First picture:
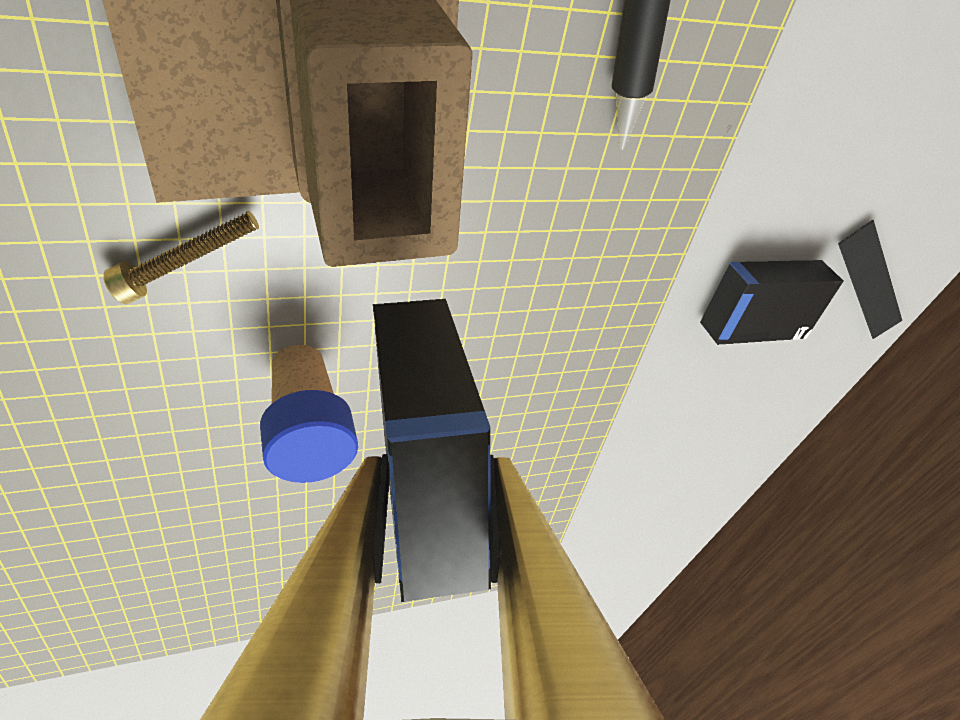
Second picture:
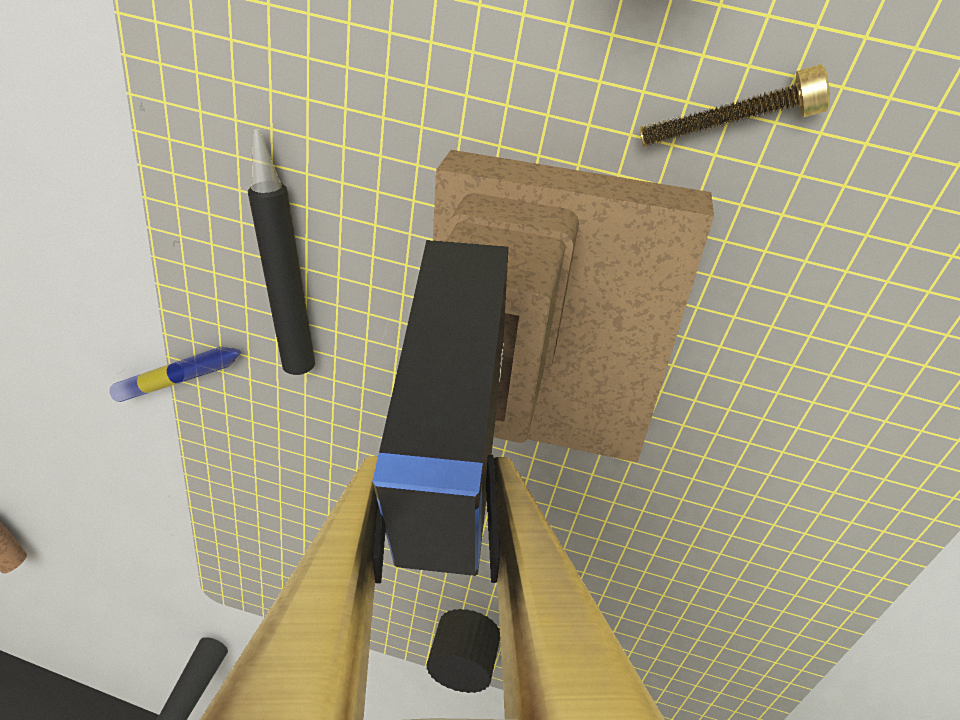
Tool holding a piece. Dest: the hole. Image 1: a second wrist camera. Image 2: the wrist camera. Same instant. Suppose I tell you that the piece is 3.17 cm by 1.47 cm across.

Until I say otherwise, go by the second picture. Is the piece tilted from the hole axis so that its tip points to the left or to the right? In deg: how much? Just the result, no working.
11 degrees left

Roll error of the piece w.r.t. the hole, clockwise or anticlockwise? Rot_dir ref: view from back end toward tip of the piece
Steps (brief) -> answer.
Across its tip, its midline runs from x=433, y=298 to x=503, y=304
Matched to the hole, that would run from x=433, y=297 to x=503, y=304
So it's rolled about 2° anticlockwise
Final answer: anticlockwise

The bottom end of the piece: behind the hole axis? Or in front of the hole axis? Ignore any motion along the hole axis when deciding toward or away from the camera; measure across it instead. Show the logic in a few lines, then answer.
The second picture: tip at x=468, y=301, hole at x=478, y=365
The first picture: tip at x=413, y=369, hole at x=392, y=166
Let g be the gap along the axis, d the offset away from the second picture's camera, and s the offset to the right in the second picture
s ≈ -7.5 mm
In the second picture it looks -11.0 mm out along the axis: 0.62 g + 0.78 d + 0.03 s = -11.0
In the first picture it looks 39.7 mm out along the axis: 0.51 g - 0.72 d - 0.48 s = 39.7
Solving: g = 24.2 mm, d = -33.0 mm
Final answer: in front

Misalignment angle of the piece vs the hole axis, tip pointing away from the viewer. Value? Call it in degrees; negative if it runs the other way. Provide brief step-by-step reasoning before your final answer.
If it were straight, the piece would be seen about 34° from end-on
It's seen about 49° from end-on
Its back end leans 49 - 34 = 15° away from the viewer, so its tip points toward the viewer
Final answer: -15
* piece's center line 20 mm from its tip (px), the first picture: x=423, y=420
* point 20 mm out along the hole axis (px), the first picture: x=414, y=219
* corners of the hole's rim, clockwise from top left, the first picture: x=346, y=83, x=437, y=80, x=430, y=233, x=354, y=240
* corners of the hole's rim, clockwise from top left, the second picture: x=450, y=302, x=519, y=315, x=504, y=421, x=443, y=409
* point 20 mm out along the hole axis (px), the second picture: x=459, y=416
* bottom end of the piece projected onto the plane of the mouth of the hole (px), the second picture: x=493, y=245
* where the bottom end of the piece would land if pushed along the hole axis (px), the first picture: x=390, y=298
